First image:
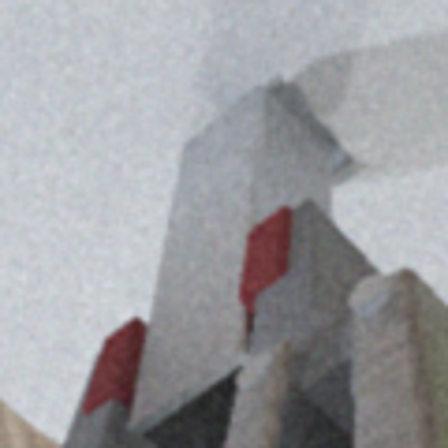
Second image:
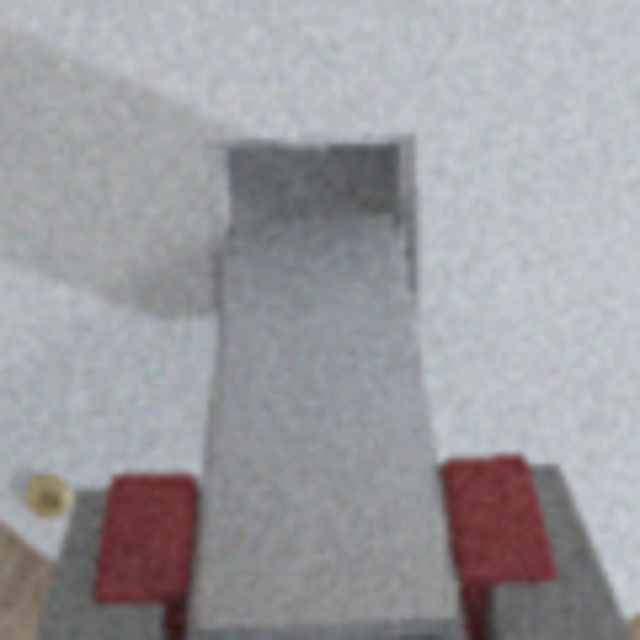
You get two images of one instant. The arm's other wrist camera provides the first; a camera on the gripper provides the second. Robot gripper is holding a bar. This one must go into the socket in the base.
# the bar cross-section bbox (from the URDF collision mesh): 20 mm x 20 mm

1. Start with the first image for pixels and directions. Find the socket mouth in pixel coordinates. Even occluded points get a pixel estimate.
(276, 156)
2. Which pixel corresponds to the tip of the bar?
(256, 153)
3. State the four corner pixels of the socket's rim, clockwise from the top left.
(197, 149), (282, 82), (355, 163), (270, 226)
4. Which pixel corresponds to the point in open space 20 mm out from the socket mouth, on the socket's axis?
(270, 203)
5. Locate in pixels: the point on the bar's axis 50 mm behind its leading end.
(246, 299)
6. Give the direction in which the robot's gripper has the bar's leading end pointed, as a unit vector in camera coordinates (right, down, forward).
[-0.07, -0.34, 0.94]
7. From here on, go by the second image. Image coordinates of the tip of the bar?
(317, 297)
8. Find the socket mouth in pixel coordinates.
(313, 235)
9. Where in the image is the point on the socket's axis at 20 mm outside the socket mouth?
(317, 307)
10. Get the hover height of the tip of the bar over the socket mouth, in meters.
0.0069 m
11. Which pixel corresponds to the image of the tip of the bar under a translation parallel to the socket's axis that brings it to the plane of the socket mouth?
(316, 273)
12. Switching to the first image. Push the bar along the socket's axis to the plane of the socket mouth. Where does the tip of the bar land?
(258, 138)
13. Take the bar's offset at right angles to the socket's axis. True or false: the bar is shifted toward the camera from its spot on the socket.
True
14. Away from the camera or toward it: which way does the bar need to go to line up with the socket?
away
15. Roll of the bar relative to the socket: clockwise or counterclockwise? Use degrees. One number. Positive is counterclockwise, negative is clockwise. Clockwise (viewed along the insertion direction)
0
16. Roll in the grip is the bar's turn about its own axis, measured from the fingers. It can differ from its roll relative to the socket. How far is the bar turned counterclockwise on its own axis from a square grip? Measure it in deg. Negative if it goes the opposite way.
0
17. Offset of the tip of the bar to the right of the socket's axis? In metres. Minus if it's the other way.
-0.0038
